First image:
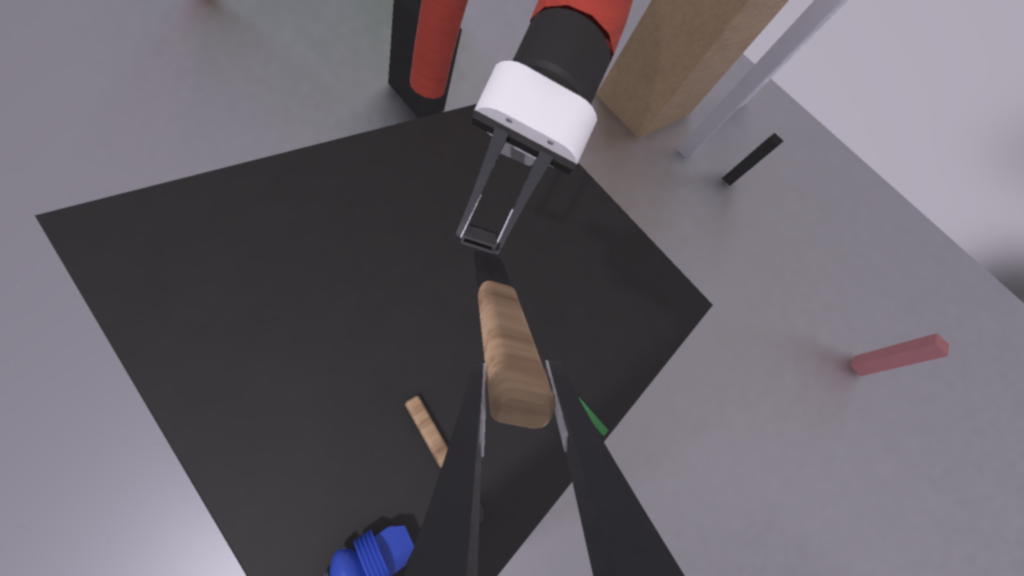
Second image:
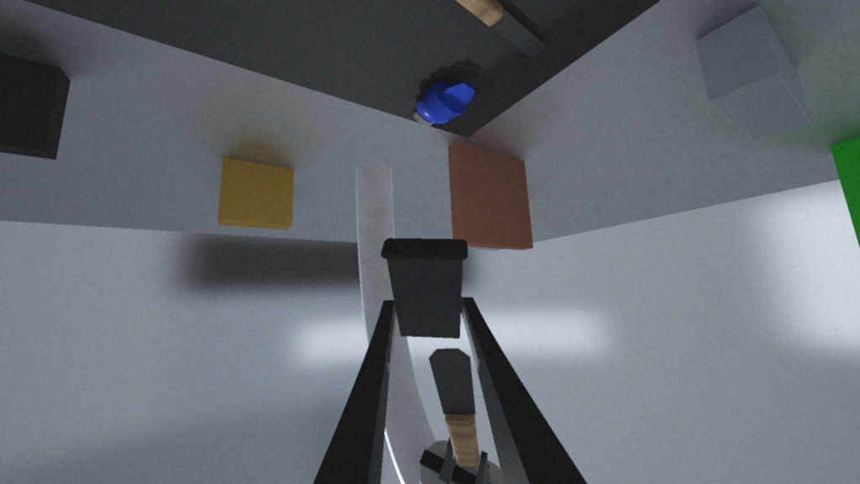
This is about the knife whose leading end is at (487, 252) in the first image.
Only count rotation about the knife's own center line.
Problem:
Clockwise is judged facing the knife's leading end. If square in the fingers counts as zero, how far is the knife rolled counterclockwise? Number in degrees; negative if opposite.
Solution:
21

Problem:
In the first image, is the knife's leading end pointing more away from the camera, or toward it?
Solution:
Away

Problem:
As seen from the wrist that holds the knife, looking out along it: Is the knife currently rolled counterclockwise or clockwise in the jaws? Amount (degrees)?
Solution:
Clockwise, 21°

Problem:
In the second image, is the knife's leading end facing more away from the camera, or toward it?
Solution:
Toward

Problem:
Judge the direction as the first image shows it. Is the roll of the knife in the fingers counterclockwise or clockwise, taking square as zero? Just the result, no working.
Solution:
Clockwise
